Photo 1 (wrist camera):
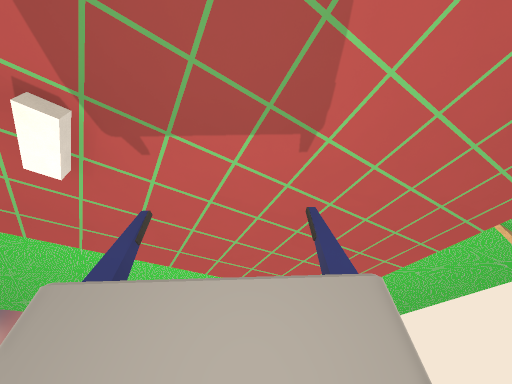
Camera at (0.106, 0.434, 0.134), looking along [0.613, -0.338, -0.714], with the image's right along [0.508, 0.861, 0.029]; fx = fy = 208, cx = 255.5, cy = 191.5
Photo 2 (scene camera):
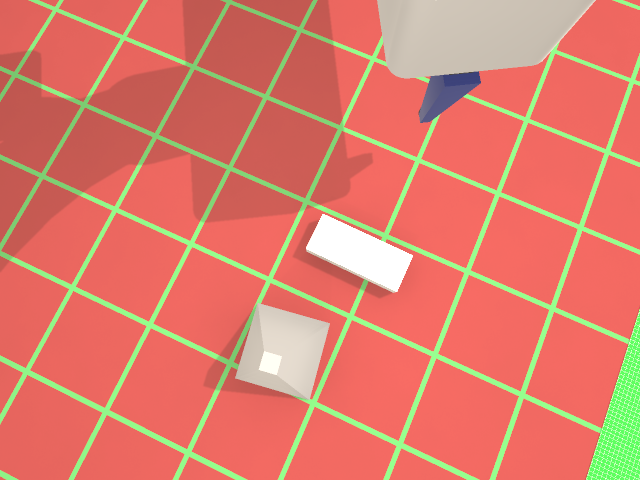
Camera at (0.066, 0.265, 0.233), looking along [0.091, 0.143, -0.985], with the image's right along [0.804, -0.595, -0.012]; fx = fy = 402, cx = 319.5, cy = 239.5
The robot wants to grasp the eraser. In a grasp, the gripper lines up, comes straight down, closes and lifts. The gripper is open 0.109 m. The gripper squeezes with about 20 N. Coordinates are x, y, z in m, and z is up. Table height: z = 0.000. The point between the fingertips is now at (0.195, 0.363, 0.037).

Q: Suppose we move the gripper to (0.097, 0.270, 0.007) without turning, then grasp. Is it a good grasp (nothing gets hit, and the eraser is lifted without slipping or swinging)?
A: Yes

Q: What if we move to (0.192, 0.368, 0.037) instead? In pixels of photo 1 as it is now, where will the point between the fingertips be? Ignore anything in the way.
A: (232, 205)

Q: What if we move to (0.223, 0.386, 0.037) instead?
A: (276, 220)

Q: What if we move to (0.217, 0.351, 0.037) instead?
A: (233, 230)

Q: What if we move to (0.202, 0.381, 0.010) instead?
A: (255, 180)
